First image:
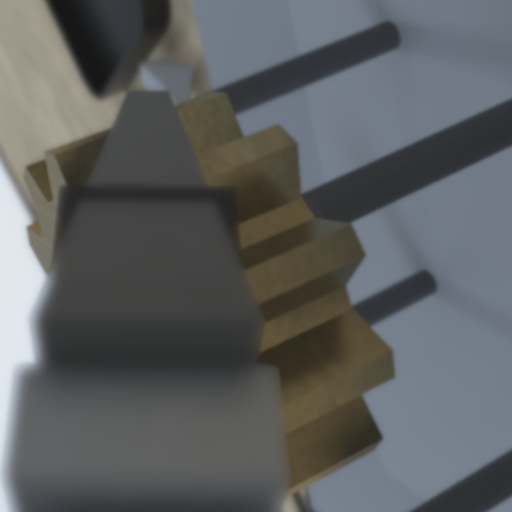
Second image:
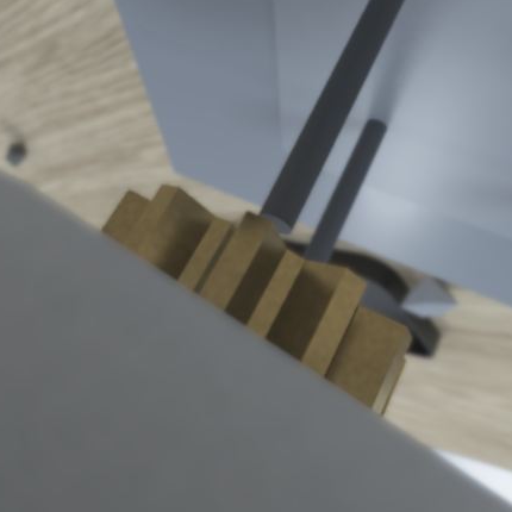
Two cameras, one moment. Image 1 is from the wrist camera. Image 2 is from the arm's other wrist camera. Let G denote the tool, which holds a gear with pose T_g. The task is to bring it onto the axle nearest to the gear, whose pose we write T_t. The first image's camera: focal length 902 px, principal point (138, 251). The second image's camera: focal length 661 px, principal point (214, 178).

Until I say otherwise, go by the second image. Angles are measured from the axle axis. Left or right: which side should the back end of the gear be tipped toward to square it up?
Right

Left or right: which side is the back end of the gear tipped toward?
Left

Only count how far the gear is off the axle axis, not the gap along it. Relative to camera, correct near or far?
Far

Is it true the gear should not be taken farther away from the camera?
No

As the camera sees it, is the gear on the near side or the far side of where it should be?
the near side

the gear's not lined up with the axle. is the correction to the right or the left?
to the left

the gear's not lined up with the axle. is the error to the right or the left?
to the right

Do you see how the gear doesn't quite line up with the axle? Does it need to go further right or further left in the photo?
It needs to go further left.
